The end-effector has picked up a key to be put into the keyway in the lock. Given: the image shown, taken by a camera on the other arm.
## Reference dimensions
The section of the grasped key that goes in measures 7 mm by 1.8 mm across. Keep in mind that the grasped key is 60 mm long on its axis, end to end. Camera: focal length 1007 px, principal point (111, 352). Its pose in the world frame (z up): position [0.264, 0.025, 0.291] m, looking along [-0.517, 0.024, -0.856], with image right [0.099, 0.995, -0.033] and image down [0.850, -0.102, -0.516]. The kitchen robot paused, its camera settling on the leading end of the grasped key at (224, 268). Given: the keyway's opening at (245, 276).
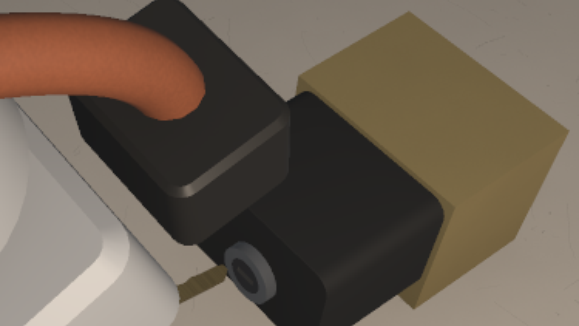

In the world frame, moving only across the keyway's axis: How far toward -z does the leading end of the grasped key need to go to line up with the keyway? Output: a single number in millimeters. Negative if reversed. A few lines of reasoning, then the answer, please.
Move toward the bottom of the picture ≈ 5.5 mm, along [0.77, 0.45, -0.45]
Move further from the camera ≈ -6.2 mm, along [-0.39, -0.23, -0.89]
z: 5.5 × -0.45 + -6.2 × -0.89 = 3.0 mm
Answer: -3.0

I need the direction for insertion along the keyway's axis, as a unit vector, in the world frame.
[-0.51, 0.86, 0.00]

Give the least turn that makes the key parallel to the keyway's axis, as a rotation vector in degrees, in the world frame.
[10, 6, 0]

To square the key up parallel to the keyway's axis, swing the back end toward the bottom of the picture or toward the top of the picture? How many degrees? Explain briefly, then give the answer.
Tip at (224, 268)
10 mm back along its center line: (201, 280)
If it were straight, that would be at (200, 284)
The difference has a component of 2.6 px toward the top of the picture
At about 3.13 px/mm, that's 2.6 / 3.13 = 0.8 mm
Its back end leans asin(0.8 / 10) = 5° that way, so its tip points toward the bottom of the picture
Answer: Down, 5 degrees

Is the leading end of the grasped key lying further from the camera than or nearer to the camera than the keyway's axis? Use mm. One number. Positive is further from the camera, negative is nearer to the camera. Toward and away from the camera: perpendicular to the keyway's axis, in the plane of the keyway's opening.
6.2

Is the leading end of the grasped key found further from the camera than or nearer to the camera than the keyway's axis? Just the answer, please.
Further

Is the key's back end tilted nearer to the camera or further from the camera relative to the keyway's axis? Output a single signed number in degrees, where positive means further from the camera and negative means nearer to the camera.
-10

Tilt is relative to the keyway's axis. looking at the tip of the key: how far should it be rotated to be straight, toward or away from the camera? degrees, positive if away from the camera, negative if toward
-10°
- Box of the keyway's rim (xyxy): [237, 266, 253, 286]
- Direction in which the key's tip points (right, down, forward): [0.80, -0.41, 0.44]
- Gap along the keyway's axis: 1.8 mm
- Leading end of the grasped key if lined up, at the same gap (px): (240, 278)
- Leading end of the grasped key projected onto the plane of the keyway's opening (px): (229, 266)
